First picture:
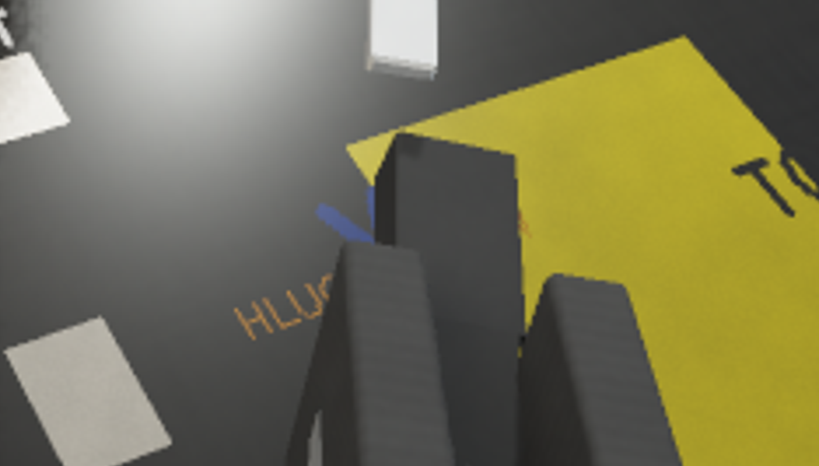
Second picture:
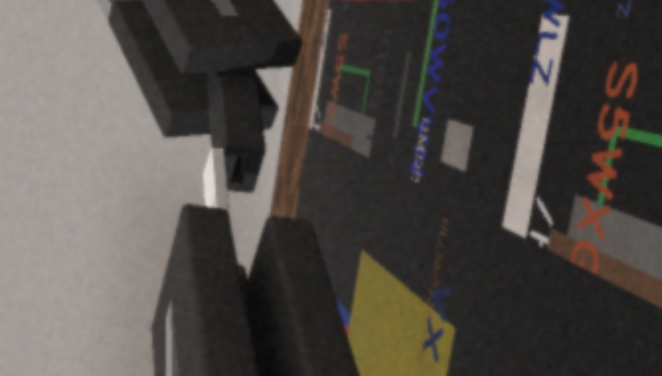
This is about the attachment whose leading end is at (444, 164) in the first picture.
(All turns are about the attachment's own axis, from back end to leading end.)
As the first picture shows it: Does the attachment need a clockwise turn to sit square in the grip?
No

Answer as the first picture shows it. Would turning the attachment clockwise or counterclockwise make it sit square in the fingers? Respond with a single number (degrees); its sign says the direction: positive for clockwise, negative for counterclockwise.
-3

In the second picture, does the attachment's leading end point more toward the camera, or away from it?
Toward
